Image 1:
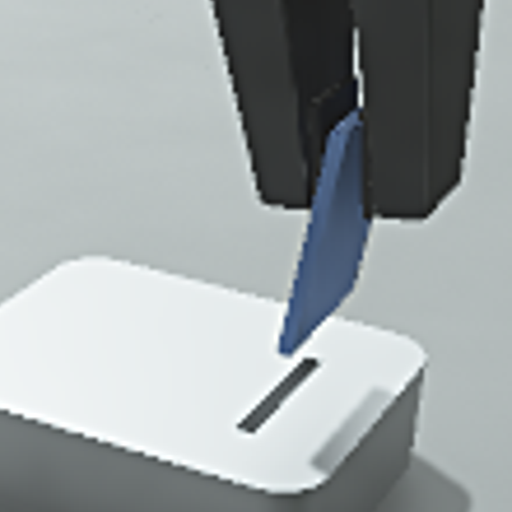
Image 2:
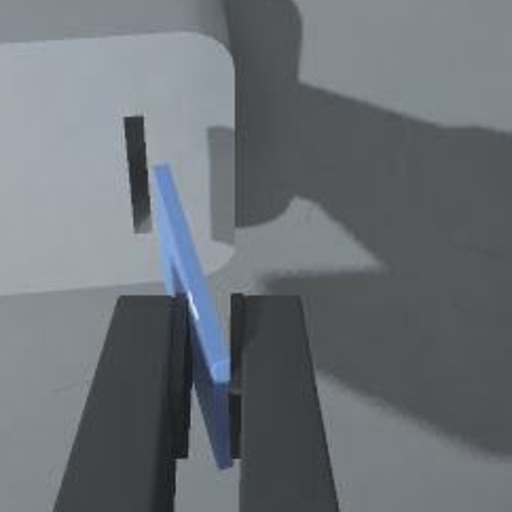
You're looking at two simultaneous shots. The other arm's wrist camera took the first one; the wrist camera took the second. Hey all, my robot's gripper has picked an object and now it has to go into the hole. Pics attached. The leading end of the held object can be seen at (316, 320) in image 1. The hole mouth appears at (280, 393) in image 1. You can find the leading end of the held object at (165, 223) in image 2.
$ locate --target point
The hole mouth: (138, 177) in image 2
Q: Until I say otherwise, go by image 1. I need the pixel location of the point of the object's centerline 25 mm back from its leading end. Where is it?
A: (359, 153)

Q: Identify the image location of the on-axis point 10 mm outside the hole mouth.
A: (287, 327)

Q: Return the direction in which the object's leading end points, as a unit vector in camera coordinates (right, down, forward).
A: [-0.10, 0.85, 0.52]

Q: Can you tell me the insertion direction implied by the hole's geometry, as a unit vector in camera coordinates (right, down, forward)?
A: [0.02, 0.90, 0.44]

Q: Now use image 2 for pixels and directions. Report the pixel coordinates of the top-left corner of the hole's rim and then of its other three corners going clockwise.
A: (123, 117), (143, 115), (152, 232), (134, 234)

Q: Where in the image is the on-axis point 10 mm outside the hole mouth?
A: (142, 229)

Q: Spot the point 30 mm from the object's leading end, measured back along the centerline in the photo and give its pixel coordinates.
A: (220, 405)

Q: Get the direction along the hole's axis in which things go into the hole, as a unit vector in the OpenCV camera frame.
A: [-0.13, -0.71, 0.69]

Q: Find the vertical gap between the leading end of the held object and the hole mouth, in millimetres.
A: 11.1 mm

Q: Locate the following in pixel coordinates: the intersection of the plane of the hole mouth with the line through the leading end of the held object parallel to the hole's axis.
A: (160, 166)

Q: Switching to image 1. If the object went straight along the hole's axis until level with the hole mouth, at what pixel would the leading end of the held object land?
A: (308, 393)

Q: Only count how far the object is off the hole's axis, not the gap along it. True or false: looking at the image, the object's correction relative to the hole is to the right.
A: False

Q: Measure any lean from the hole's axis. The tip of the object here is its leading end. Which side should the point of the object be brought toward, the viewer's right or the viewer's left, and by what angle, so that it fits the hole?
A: The viewer's right, 8°

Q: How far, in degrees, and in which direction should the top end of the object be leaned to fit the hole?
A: 8° to the left

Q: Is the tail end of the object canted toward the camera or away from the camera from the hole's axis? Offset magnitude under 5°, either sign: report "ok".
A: ok

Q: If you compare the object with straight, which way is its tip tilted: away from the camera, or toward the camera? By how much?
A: Away from the camera, 3 degrees

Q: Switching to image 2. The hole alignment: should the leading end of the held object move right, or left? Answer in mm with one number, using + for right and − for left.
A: -3.3

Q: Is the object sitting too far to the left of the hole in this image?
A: No
